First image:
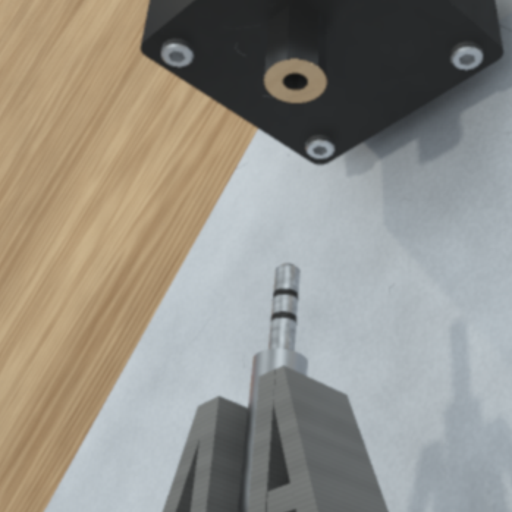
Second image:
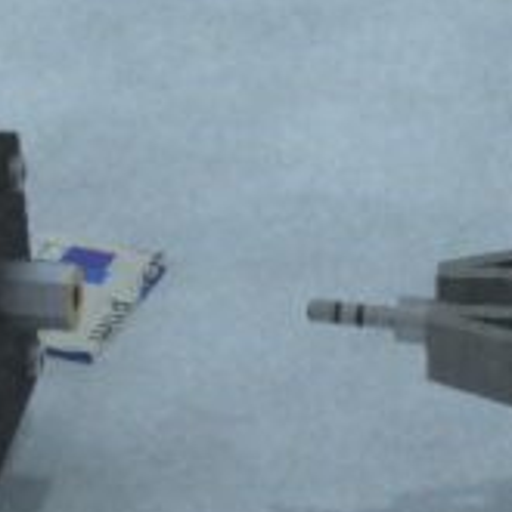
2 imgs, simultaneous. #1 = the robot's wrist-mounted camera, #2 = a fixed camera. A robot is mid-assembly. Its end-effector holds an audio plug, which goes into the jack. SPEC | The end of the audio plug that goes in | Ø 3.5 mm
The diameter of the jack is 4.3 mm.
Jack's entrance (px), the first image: (295,81)
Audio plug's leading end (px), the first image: (288,267)
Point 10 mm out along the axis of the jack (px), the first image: (293,127)
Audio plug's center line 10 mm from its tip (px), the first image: (282,333)
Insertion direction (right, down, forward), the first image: [0.00, -0.76, 0.65]
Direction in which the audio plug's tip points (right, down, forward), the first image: [0.04, -0.78, 0.62]
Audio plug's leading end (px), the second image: (309,310)
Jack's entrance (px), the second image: (75,298)
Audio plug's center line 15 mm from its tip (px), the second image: (405,319)
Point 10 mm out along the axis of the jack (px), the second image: (139,302)
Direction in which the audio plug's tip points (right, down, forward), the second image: [-0.98, -0.09, 0.18]
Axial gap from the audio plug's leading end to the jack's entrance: 36 mm
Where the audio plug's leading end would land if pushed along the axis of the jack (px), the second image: (76,294)
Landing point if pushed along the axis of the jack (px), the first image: (296,79)
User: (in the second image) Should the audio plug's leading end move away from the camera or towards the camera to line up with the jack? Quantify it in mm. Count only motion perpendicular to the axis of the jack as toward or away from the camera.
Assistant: 0 mm
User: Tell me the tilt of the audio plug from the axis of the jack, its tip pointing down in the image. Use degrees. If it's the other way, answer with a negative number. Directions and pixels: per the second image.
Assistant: -2
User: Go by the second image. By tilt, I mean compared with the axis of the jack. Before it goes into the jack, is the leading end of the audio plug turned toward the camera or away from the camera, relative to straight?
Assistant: away
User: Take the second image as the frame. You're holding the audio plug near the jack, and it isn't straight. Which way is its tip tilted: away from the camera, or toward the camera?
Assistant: away
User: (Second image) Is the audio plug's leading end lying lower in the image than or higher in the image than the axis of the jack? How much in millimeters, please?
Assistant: Higher, 1 mm
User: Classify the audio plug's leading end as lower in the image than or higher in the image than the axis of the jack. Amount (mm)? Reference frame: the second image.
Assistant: Higher, 1 mm
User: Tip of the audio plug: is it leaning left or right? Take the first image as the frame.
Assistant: Right.
